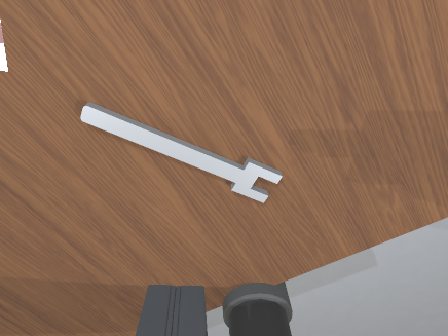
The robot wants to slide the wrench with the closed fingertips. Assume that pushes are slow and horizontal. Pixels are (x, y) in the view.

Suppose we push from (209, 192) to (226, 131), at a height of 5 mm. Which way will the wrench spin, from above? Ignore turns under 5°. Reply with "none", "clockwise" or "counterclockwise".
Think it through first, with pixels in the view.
In the view, it goes mostly up.
The center of mass is at (192, 154).
The push's line passes right of the center of mass.
Pushing up, right of the center of mass, turns it counterclockwise.
Answer: counterclockwise
